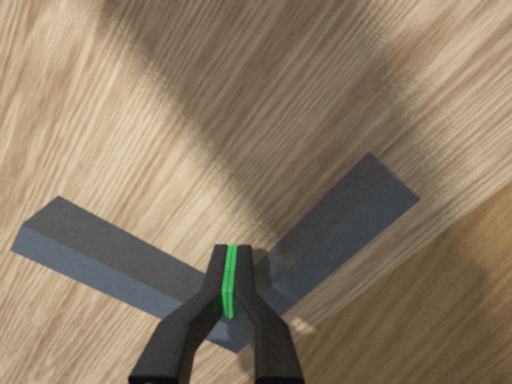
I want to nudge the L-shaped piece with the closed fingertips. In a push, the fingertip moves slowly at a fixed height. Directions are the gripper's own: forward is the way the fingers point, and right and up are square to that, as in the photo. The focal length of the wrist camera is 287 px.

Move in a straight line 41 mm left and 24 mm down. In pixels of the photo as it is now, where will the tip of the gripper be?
[158, 290]

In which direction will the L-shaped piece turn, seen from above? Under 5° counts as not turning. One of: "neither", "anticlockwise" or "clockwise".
neither

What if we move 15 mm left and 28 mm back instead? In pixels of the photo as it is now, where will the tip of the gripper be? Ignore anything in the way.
[191, 303]

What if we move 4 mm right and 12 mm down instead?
[242, 275]

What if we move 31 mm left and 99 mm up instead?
[135, 28]

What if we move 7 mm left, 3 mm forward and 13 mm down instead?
[220, 271]

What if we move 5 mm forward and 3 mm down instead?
[234, 256]
